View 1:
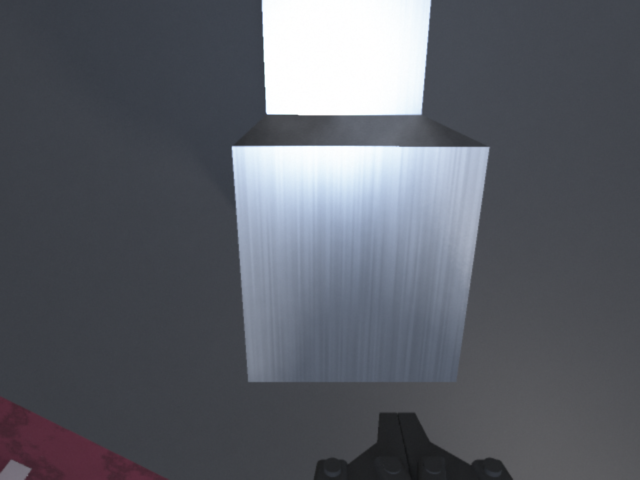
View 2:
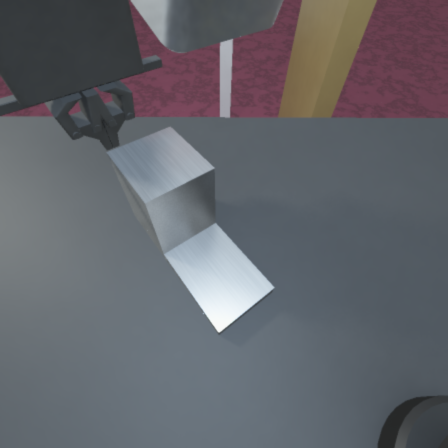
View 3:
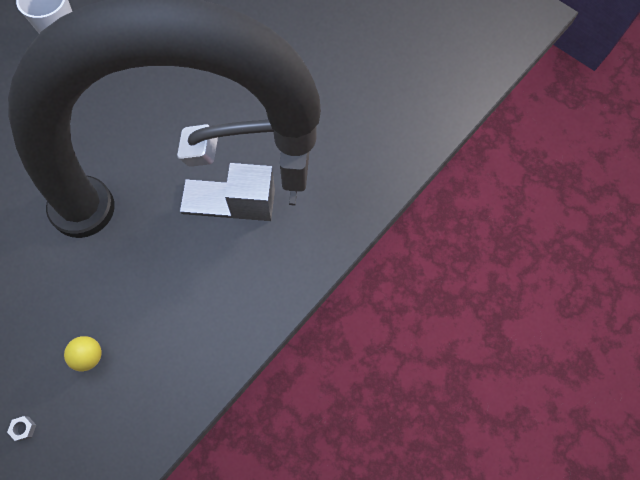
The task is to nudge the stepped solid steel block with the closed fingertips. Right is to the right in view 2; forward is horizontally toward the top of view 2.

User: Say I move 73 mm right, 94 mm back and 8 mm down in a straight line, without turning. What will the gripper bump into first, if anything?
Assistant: The stepped solid steel block
